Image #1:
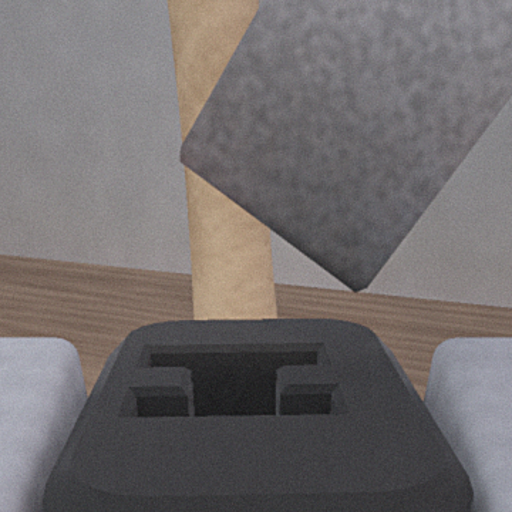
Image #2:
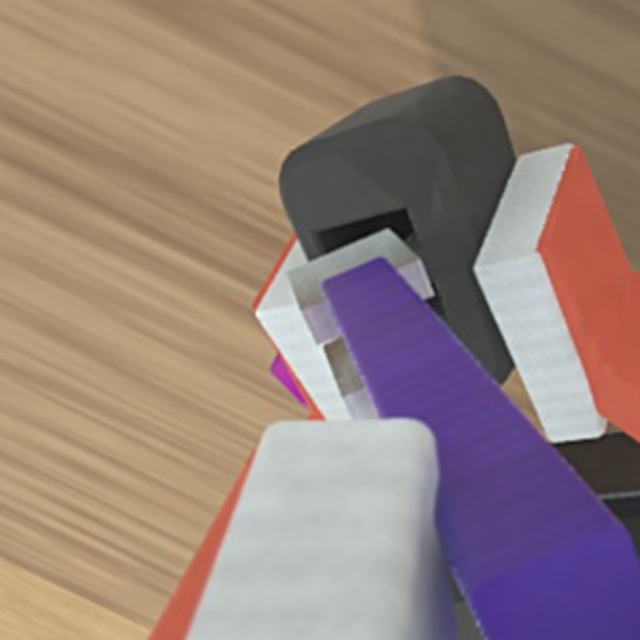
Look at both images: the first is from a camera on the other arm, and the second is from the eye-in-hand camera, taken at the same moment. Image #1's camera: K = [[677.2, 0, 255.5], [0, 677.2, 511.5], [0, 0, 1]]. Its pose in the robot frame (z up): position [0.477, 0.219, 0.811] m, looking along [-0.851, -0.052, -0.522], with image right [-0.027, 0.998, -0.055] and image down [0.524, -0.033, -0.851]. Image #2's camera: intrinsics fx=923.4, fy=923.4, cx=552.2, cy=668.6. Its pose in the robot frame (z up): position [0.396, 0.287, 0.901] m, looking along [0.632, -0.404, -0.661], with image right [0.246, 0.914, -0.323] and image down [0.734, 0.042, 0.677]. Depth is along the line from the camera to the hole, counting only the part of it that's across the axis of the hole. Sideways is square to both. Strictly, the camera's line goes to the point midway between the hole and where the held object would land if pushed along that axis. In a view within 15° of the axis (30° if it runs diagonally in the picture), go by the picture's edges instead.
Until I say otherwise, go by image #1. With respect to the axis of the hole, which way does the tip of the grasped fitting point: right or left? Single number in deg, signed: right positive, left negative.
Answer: -35
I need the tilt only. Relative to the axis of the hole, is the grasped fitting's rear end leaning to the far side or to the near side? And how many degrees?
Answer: Far side, 1°
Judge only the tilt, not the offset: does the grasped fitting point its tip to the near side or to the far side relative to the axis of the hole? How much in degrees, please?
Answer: Near side, 1°
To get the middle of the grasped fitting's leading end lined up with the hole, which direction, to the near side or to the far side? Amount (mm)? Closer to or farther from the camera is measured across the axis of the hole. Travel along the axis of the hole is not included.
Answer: Near side, 0.3 mm
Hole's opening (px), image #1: [233, 375]
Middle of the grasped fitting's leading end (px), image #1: [266, 215]
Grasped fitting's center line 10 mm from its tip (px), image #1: [363, 65]
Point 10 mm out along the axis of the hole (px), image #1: [230, 229]
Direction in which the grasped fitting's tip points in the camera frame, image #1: [-0.57, 0.71, 0.41]
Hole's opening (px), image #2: [380, 275]
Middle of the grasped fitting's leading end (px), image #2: [360, 303]
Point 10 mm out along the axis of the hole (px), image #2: [347, 306]
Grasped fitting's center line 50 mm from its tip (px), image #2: [442, 436]
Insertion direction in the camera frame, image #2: [0.28, -0.68, 0.68]
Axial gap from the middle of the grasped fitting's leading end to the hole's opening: 10.8 mm
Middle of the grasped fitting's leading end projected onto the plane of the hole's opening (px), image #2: [395, 269]
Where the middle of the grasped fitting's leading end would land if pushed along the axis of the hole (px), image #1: [266, 373]
